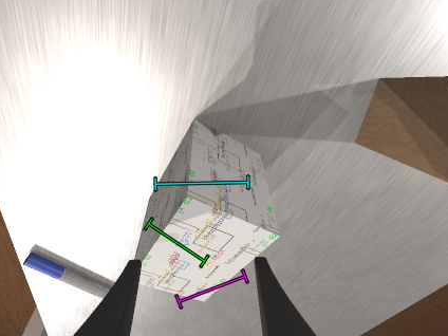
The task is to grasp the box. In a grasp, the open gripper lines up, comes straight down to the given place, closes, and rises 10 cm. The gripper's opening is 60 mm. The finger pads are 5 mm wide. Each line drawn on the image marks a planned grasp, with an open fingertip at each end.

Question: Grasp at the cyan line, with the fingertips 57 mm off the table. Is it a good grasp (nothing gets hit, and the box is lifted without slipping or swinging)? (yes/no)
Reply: no
